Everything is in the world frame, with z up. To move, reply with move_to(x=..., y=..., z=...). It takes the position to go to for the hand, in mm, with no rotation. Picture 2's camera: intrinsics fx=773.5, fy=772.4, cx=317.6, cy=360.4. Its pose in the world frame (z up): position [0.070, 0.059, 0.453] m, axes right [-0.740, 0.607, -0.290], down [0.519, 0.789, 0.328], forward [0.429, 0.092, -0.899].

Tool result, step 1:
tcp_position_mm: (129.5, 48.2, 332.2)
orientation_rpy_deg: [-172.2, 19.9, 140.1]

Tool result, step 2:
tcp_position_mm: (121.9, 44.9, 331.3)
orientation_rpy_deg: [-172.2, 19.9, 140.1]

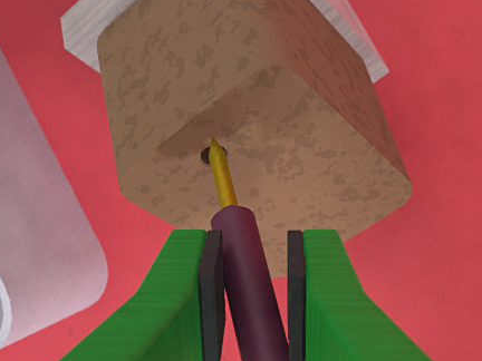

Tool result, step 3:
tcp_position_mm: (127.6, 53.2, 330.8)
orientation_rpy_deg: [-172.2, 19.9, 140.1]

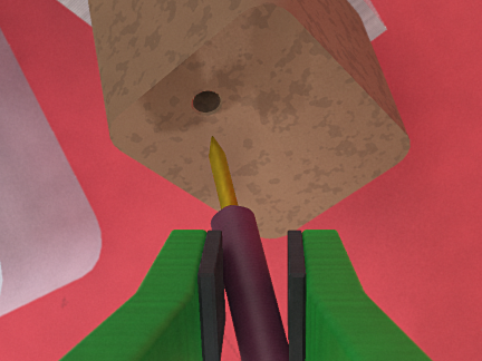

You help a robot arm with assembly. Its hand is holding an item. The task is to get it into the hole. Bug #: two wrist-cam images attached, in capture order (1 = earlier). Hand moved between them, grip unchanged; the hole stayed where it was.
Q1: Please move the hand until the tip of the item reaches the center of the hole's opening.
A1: move_to(x=126.1, y=46.8, z=326.3)
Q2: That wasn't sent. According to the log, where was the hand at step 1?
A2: (129.5, 48.2, 332.2)
